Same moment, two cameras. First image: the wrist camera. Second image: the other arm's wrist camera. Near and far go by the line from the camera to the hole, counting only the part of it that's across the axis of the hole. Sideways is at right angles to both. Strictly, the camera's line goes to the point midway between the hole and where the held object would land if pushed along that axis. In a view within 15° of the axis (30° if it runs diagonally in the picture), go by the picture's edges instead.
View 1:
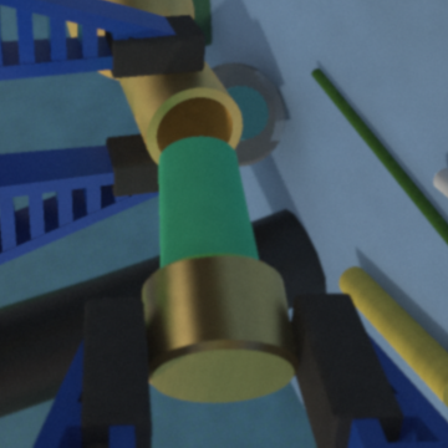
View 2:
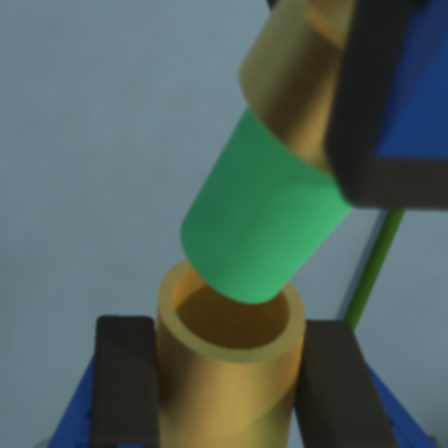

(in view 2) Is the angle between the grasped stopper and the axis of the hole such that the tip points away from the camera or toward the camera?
away
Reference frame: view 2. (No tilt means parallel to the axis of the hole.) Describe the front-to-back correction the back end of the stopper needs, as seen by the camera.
Leaning away from the camera
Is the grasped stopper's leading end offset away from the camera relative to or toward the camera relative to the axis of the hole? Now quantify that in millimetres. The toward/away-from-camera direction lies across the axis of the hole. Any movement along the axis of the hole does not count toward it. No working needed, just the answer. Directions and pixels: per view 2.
toward, 3.5 mm
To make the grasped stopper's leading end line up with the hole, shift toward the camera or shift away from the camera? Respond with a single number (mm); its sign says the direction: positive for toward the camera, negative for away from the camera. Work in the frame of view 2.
-3.5
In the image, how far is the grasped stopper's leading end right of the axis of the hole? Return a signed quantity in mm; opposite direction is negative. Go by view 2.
-0.5
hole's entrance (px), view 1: (195, 132)
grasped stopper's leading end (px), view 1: (197, 160)
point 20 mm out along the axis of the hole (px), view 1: (224, 185)
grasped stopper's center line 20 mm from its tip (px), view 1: (207, 251)
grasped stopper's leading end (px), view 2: (231, 251)
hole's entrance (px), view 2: (230, 302)
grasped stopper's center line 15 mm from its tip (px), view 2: (281, 180)
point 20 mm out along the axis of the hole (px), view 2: (240, 193)
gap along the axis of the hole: 12.4 mm
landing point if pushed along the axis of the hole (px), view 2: (225, 318)
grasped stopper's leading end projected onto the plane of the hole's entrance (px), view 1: (181, 129)
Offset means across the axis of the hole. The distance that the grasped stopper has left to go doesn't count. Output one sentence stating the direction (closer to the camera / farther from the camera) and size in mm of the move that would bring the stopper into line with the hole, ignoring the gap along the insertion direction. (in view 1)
Move it 2.6 mm farther from the camera.
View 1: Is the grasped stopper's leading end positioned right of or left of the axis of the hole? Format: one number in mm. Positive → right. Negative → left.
-2.4
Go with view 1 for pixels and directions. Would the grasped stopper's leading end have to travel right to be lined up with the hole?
yes
